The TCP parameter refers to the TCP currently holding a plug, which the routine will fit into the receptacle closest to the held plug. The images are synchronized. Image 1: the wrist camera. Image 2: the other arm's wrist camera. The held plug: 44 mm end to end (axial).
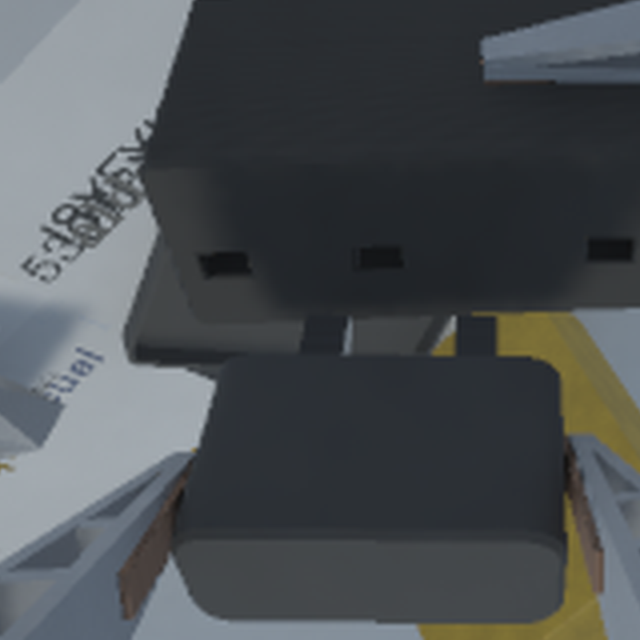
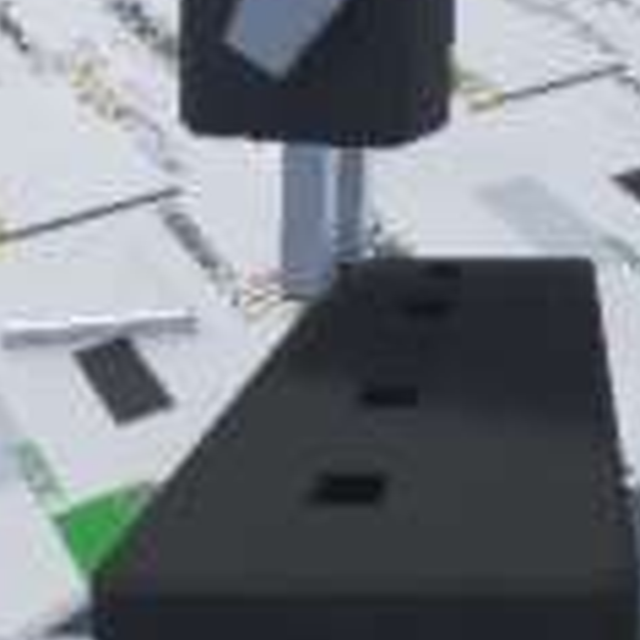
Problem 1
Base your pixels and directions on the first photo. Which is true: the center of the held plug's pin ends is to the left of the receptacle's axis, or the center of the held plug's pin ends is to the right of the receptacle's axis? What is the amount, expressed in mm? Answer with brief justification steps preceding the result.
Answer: Tip at (404, 322), receptacle at (302, 262)
Gap along the axis ≈ 3.5 mm
Pushed straight in, it lands at (404, 305)
Its miss has a component of 106.0 px to the right
Scale that way ≈ 6.87 px/mm
Offset = 106.0 / 6.87 = 15.4 mm
Answer: Right, 15.4 mm
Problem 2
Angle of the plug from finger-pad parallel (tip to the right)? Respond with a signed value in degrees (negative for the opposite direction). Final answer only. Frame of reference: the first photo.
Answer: 4
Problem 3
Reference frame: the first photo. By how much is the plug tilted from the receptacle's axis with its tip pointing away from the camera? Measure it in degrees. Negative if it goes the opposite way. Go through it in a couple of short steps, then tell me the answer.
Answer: If it were straight, the plug would be seen about 49° from end-on
It's seen about 46° from end-on
Its rear end leans 49 - 46 = 3° nearer to the camera, so its tip points further from the camera
Answer: 3
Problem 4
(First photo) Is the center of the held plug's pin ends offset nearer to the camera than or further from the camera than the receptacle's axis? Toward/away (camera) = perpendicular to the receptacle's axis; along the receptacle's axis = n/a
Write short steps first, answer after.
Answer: The first photo: tip at (404, 322), receptacle at (302, 262)
The second photo: tip at (328, 278), receptacle at (435, 284)
Let g be the gap along the axis, d the offset away from the first photo's camera, and s the offset to the right in the first photo
s ≈ 15.4 mm
In the first photo it looks 6.7 mm out along the axis: 0.72 g + 0.69 d - 0.05 s = 6.7
In the second photo it looks -11.2 mm across the axis (right is positive): -0.96 d - 0.28 s = -11.2
Solving: g = 3.5 mm, d = 7.2 mm
Answer: Further
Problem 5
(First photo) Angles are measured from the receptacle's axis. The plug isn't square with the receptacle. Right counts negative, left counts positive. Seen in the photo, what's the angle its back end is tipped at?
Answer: 3°
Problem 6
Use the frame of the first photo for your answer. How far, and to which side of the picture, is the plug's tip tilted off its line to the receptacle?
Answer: 3° to the right
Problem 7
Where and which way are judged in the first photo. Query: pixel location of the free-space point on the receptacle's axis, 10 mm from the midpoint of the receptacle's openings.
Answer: (294, 314)
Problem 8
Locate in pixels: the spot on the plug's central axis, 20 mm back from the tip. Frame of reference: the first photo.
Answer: (391, 427)
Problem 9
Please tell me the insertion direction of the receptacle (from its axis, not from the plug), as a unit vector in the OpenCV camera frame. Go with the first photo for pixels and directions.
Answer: [-0.04, -0.75, 0.66]
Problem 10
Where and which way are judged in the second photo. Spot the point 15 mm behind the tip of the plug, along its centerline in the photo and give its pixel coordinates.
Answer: (332, 132)
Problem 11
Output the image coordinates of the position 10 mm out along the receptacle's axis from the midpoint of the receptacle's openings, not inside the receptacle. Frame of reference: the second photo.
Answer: (434, 197)
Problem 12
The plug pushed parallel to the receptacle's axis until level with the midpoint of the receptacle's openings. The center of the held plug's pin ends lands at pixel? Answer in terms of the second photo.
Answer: (329, 311)
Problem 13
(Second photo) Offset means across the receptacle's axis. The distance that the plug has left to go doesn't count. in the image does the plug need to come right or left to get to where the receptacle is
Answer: right
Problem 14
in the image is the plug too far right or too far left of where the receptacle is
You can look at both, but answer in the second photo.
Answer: too far left
